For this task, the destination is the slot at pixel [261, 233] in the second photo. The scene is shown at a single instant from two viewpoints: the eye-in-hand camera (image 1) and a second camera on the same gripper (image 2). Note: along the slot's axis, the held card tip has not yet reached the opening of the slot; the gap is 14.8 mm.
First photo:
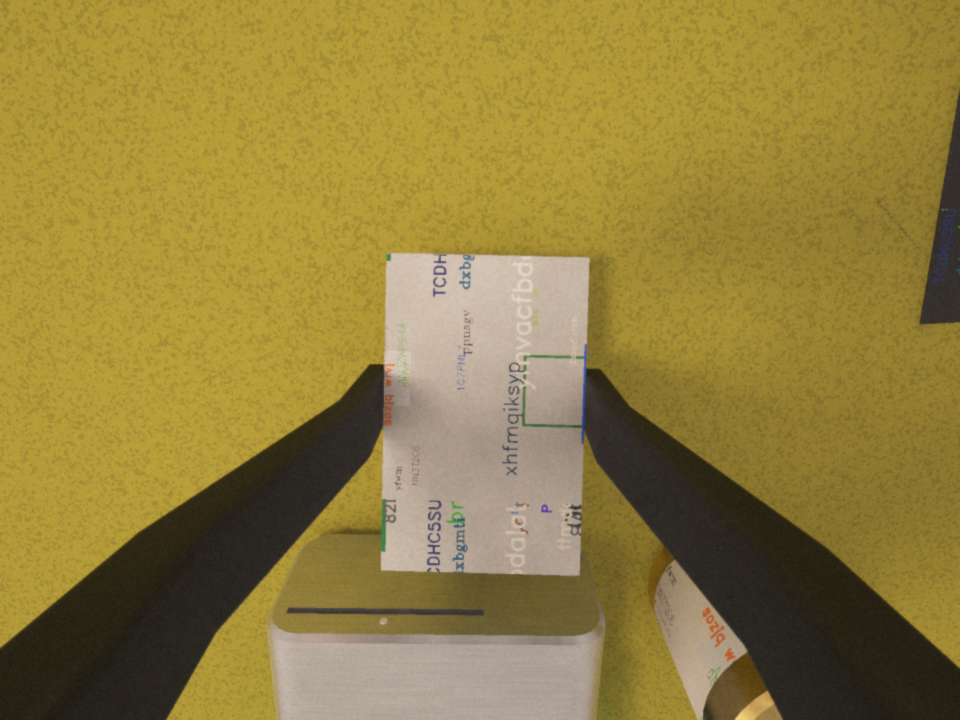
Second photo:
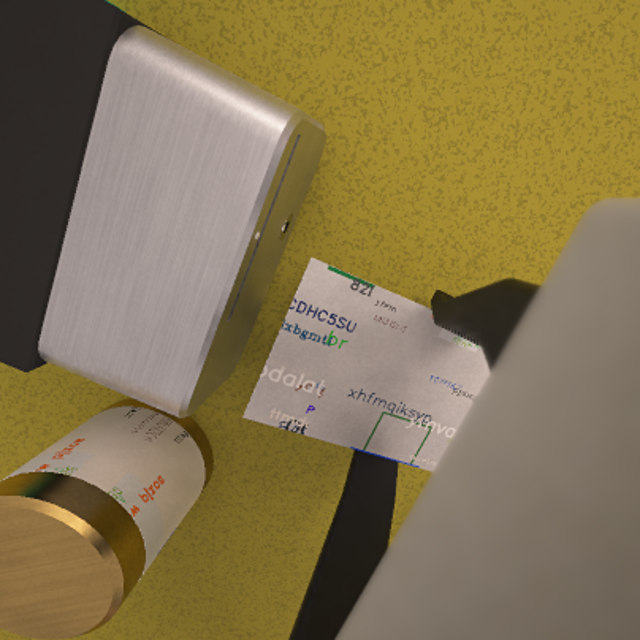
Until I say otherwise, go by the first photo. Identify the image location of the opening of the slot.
(385, 611)
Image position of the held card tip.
(480, 572)
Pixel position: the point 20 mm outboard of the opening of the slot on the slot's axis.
(383, 550)
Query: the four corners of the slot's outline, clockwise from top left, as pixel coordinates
(288, 607), (483, 609), (483, 615), (285, 613)
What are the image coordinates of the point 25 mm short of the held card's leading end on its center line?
(482, 481)
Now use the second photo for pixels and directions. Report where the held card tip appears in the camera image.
(275, 341)
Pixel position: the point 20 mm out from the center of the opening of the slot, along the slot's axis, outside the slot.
(328, 266)
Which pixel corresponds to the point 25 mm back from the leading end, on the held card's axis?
(353, 368)
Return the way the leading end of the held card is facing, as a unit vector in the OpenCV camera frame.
[-0.87, -0.33, -0.38]
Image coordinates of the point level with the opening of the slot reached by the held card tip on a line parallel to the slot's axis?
(227, 319)
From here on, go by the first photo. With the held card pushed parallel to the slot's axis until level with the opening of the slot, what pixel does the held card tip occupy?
(479, 617)
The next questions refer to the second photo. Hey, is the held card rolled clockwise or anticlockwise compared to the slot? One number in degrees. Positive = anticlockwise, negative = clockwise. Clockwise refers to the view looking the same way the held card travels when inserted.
-1
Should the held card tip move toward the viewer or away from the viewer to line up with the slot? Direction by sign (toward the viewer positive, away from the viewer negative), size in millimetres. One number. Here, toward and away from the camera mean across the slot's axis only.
6.0
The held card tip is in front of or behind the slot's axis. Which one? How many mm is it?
6.0 mm behind
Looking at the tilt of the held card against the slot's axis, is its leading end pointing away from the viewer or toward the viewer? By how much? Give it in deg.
14° toward
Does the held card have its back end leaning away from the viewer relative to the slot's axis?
yes
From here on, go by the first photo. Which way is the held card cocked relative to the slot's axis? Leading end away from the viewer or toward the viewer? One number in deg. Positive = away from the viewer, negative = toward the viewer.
-15
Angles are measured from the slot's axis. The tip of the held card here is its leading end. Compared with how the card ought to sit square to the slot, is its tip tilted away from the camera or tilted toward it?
Toward it
